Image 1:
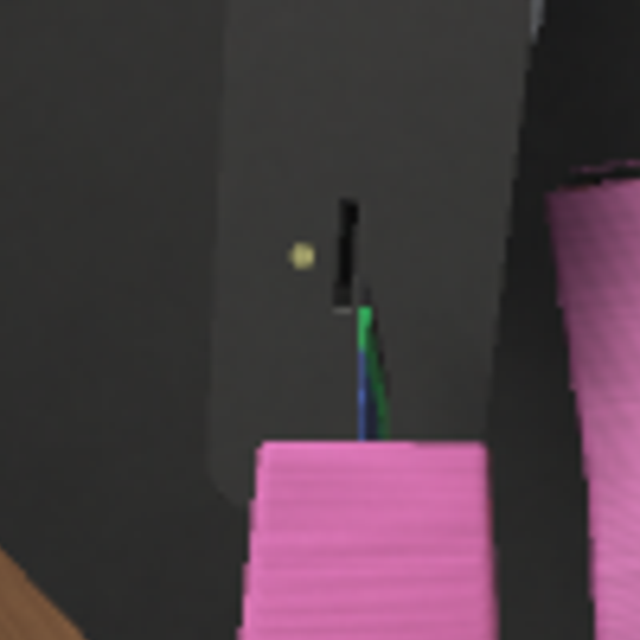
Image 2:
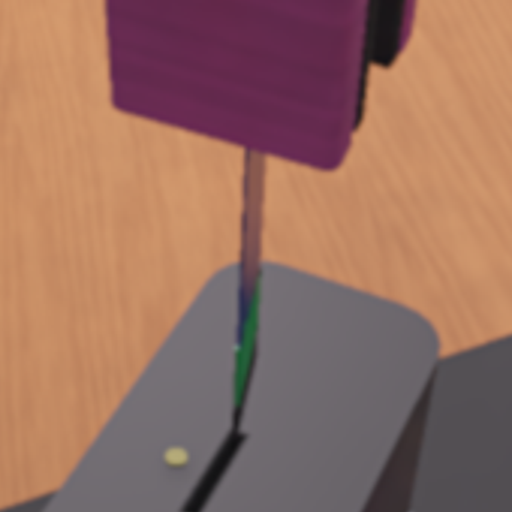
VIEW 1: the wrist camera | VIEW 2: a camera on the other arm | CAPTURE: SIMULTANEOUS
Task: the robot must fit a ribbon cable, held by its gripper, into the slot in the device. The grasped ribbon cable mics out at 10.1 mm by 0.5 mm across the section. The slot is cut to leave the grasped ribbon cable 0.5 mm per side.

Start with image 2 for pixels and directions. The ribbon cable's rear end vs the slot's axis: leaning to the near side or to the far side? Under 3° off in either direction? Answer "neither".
neither

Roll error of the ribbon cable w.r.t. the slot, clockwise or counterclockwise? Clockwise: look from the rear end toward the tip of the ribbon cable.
counterclockwise

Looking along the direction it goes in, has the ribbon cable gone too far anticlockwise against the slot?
Yes

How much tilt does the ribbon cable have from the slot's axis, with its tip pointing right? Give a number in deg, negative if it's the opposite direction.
0

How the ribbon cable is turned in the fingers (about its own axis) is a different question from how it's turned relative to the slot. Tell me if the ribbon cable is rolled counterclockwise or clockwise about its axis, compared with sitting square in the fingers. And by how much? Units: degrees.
10° counterclockwise

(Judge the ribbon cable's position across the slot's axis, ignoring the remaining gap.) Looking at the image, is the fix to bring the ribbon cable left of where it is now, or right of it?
The fix is to bring it left.

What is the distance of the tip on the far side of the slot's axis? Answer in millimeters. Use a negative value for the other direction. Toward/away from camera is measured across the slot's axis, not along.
-1.0

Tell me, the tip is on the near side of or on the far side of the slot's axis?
near side
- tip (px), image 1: (374, 329)
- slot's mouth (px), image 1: (347, 257)
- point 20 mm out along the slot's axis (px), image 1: (341, 395)
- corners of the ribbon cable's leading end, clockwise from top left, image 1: (362, 278), (367, 278), (387, 377), (381, 378)
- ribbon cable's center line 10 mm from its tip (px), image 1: (373, 401)
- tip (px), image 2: (244, 398)
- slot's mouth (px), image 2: (214, 472)
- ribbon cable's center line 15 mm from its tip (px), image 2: (251, 256)
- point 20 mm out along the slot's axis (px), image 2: (219, 301)
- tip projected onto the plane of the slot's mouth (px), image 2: (240, 482)
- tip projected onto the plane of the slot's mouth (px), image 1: (376, 259)

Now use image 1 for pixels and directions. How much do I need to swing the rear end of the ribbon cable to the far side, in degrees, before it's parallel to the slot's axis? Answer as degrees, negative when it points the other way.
0
